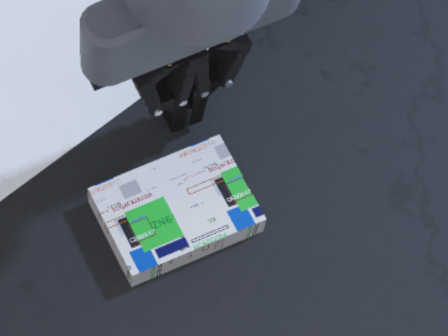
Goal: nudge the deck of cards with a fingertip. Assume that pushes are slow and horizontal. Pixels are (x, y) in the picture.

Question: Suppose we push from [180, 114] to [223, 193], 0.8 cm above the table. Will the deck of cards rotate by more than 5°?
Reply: Yes.
